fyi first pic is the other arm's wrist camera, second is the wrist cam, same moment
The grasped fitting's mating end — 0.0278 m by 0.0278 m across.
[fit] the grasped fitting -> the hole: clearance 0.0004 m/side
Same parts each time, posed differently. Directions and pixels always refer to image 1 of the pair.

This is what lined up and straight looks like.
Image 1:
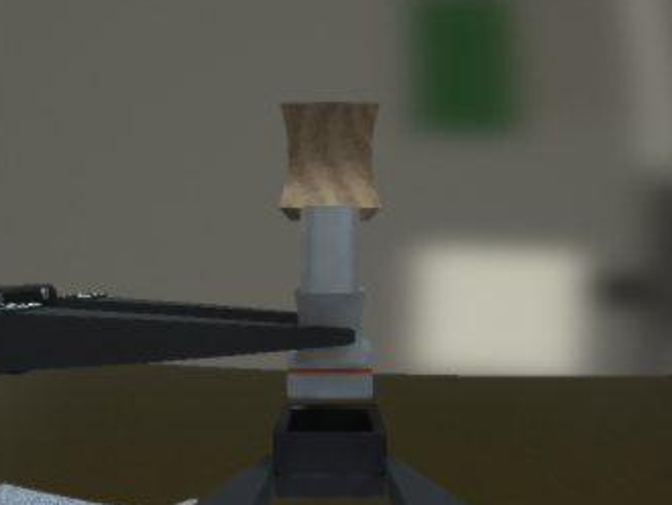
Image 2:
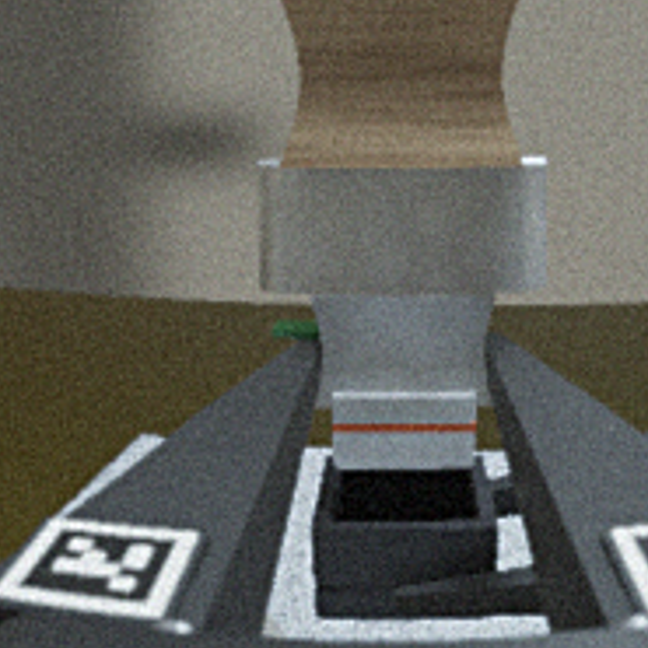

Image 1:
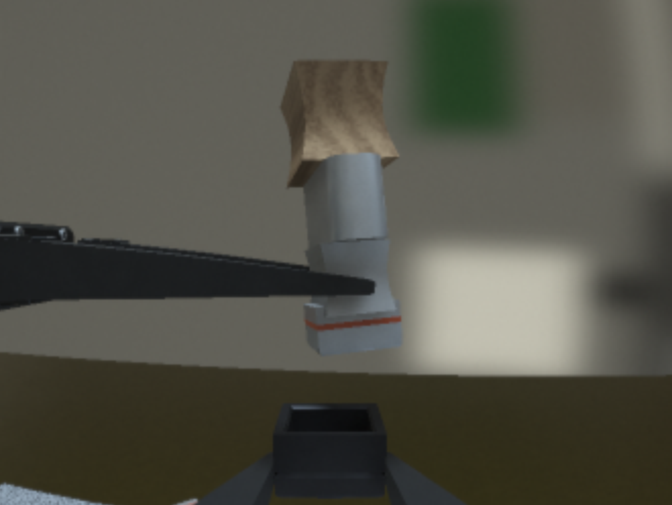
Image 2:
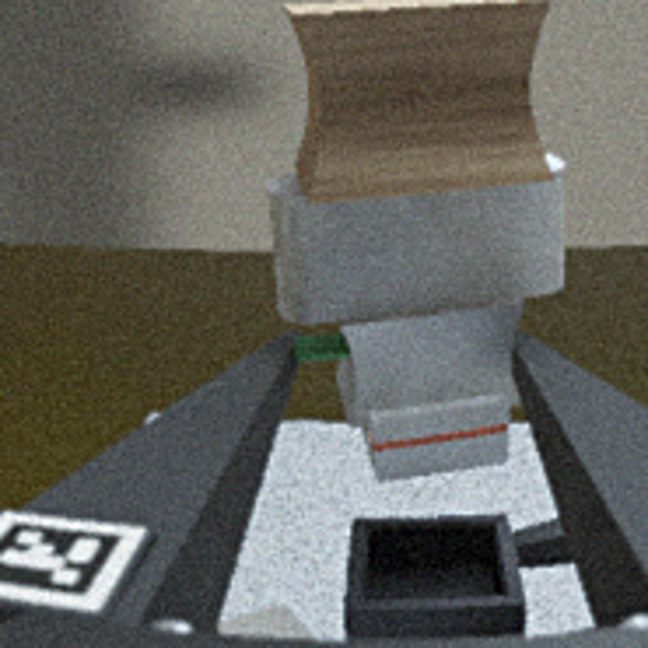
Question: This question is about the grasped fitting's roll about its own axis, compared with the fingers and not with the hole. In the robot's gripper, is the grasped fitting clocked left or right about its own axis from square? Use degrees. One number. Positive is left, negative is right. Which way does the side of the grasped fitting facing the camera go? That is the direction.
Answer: -11
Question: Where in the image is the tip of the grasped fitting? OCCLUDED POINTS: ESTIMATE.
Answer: (352, 346)
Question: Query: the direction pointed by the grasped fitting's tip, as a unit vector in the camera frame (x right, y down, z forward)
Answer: [0.09, 0.99, 0.08]
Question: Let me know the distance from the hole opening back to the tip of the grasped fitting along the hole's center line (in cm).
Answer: 2.60 cm
